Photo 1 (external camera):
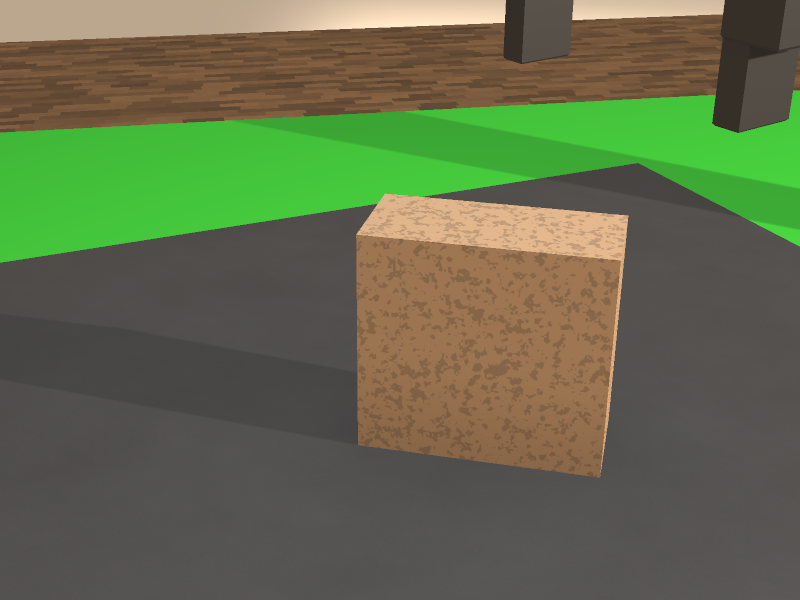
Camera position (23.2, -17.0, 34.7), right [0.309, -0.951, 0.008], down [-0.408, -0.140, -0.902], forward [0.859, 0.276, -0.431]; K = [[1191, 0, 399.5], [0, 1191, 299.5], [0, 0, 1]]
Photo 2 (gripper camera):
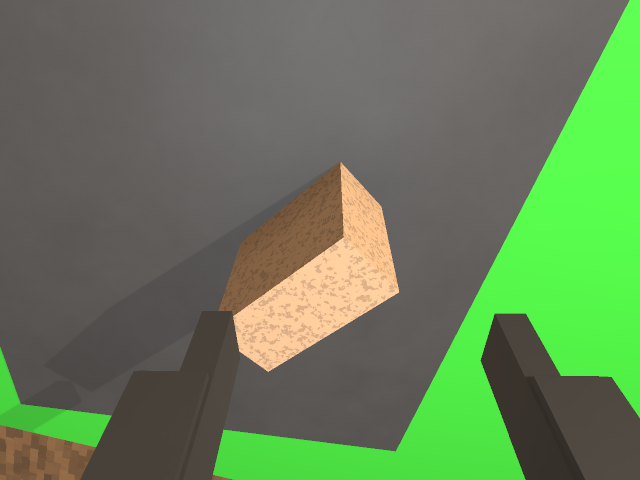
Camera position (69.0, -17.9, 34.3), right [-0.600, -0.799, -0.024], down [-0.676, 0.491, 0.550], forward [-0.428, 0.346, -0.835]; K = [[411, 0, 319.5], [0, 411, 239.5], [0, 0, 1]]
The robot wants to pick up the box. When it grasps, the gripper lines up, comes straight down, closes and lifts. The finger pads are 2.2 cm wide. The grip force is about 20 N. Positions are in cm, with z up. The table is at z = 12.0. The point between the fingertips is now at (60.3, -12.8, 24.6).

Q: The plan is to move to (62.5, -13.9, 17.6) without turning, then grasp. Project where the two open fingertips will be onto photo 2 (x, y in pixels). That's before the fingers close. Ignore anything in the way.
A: (251, 175) and (437, 175)

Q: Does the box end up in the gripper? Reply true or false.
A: false

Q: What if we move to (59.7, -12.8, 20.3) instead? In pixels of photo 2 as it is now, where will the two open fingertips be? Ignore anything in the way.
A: (265, 265) and (459, 266)

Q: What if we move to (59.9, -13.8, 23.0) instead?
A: (273, 295) and (503, 297)

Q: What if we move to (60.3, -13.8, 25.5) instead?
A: (255, 340) and (525, 343)

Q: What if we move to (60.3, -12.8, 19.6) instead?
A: (259, 247) and (449, 248)

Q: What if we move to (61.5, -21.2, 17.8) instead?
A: (407, 96) and (623, 95)

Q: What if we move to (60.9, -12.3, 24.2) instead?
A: (217, 319) and (461, 321)

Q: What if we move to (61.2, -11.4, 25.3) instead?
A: (182, 351) and (440, 354)

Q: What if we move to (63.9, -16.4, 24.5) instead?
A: (241, 194) and (553, 194)
